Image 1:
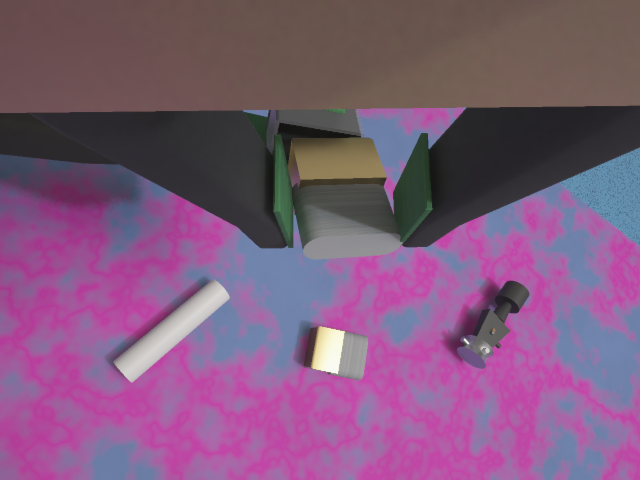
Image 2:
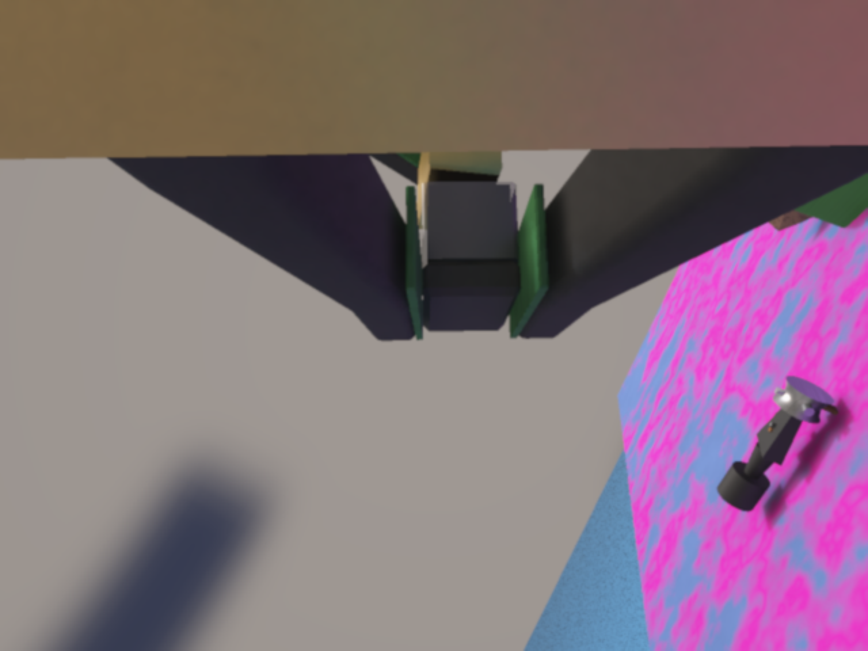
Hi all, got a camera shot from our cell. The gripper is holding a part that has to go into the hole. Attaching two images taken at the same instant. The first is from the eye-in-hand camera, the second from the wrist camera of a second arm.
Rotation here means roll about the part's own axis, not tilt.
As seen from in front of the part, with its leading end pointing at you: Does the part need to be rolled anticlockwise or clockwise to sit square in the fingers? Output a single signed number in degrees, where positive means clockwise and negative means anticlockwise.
10
